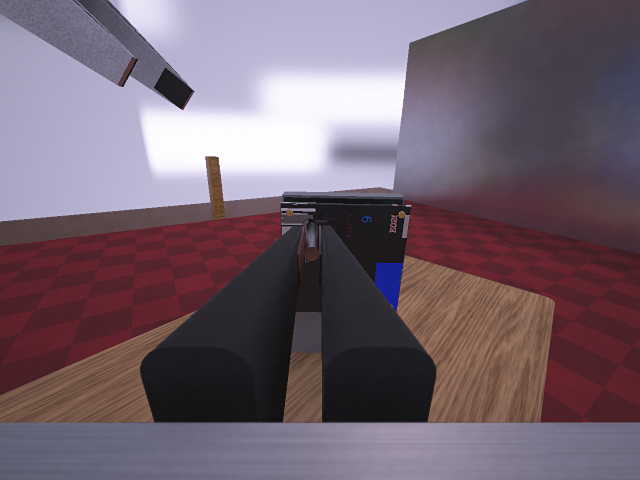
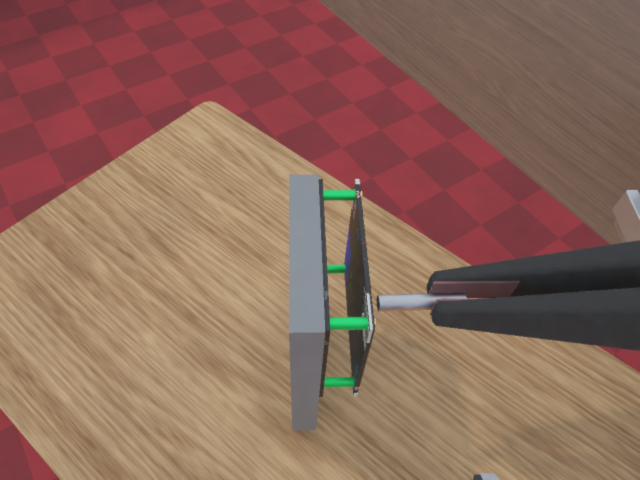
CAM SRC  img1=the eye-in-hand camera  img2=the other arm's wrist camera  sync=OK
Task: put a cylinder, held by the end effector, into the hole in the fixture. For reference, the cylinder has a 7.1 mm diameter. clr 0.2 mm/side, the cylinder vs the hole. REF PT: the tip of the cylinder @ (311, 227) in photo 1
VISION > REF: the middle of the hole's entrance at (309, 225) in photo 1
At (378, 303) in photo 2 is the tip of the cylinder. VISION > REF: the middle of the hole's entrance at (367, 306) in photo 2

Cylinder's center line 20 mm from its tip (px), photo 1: (311, 240)
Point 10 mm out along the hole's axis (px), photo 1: (308, 230)
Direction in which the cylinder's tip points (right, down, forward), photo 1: [-0.03, -0.36, 0.93]
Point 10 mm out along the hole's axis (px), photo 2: (391, 306)
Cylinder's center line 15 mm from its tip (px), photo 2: (412, 302)
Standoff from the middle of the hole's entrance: 4.6 mm
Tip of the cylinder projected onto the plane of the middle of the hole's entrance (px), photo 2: (367, 303)
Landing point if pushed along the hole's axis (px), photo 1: (311, 225)
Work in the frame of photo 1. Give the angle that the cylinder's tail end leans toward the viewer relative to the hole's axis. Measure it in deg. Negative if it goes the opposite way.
-1
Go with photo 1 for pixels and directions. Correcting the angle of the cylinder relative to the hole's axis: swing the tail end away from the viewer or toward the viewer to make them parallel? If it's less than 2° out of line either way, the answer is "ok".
ok
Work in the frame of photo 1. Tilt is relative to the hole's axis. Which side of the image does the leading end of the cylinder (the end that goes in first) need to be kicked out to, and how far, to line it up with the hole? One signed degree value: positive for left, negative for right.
-2°
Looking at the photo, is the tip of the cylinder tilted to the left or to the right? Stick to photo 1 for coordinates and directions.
To the left.
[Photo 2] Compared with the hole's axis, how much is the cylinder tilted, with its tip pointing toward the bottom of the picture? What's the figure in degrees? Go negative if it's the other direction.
1
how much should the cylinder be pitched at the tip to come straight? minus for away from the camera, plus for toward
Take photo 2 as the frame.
-2°
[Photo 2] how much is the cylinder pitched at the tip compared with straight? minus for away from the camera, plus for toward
+2°
